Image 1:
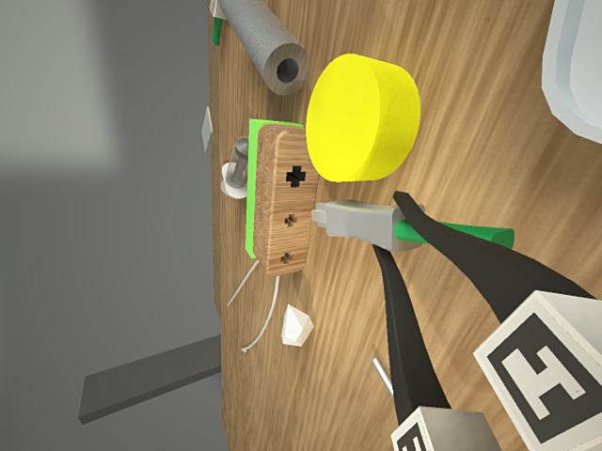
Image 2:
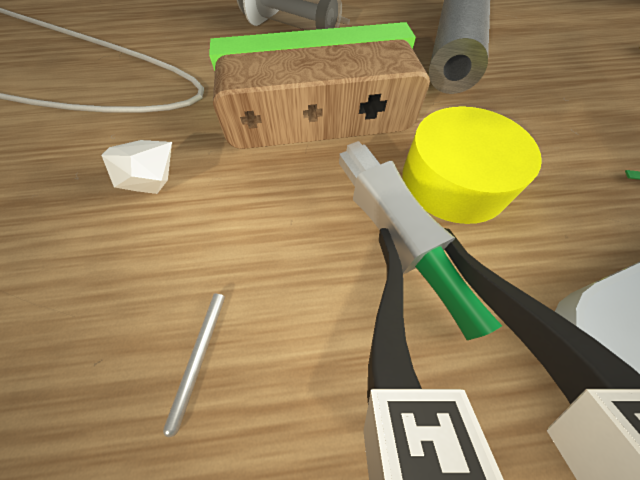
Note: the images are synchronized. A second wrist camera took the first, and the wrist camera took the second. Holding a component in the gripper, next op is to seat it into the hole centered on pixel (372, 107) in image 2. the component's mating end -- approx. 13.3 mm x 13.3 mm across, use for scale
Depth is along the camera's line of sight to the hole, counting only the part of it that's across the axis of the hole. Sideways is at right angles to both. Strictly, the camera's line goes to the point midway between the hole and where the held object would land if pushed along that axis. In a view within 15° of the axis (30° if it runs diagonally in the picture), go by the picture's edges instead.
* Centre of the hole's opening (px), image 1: (296, 176)
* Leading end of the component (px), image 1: (320, 214)
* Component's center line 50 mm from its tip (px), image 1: (390, 225)
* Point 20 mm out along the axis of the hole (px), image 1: (312, 186)
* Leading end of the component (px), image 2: (351, 153)
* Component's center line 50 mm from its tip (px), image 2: (413, 238)
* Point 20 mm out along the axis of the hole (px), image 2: (383, 134)
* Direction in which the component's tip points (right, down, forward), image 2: [-0.45, -0.80, 0.41]
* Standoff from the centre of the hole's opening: 24.0 mm
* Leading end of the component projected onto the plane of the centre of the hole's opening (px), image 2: (341, 120)
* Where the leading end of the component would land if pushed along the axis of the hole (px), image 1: (300, 199)
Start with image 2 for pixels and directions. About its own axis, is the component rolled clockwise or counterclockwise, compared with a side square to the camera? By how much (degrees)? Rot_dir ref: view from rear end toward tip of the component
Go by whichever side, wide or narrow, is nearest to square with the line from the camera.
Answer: Clockwise, 29.9°
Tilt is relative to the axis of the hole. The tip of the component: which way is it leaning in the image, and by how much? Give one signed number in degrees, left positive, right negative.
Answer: 15.6°
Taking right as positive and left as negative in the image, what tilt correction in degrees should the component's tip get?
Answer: 15.6°
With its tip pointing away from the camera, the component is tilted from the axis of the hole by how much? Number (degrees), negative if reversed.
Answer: -8.8
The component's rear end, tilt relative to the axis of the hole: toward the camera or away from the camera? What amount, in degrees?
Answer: Away, 8.8°
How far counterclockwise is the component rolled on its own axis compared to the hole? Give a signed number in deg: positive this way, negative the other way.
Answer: 0.3
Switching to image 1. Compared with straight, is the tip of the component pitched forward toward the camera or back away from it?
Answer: The tip is pitched back away from the camera.
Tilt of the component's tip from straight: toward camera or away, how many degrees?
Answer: Away, 7.7°
